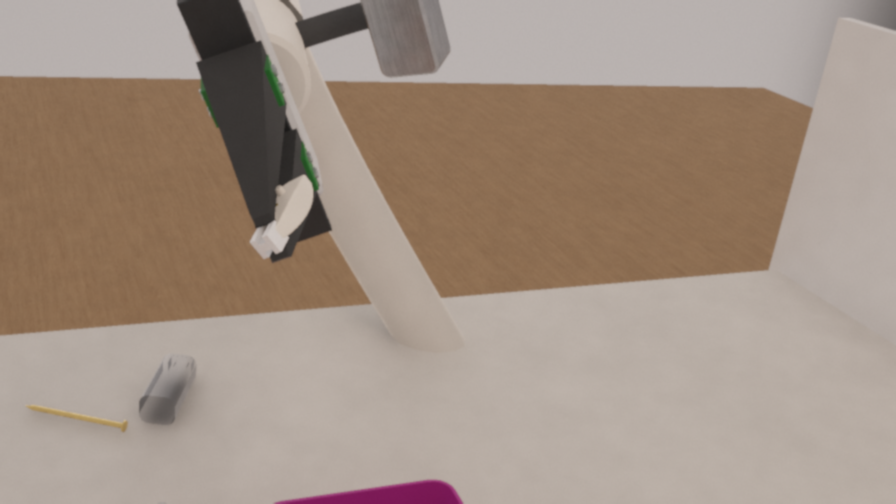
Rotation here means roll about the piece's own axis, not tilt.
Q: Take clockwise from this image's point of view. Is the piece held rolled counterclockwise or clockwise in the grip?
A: Counterclockwise
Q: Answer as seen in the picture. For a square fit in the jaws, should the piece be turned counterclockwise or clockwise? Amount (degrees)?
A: Clockwise, 17 degrees
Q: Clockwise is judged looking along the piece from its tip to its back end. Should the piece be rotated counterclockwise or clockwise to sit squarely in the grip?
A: Clockwise
